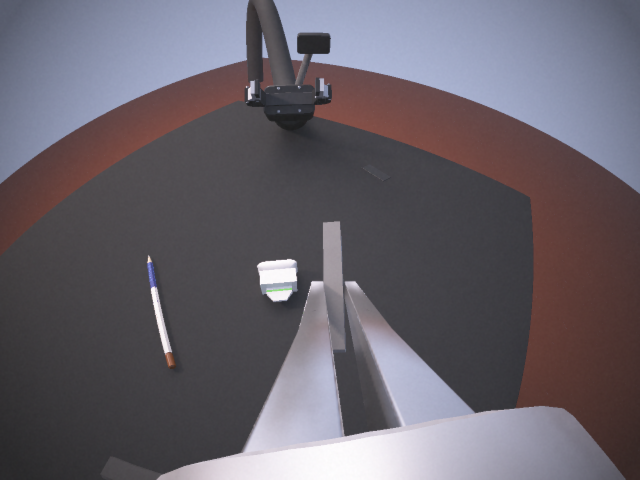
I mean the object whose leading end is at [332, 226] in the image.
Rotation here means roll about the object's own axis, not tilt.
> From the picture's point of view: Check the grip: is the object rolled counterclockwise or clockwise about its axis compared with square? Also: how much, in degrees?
counterclockwise, 10°
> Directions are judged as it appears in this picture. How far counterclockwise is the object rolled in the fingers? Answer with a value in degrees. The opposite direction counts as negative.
10
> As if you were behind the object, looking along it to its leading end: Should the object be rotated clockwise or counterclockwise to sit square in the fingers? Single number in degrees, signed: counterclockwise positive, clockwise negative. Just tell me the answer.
-10
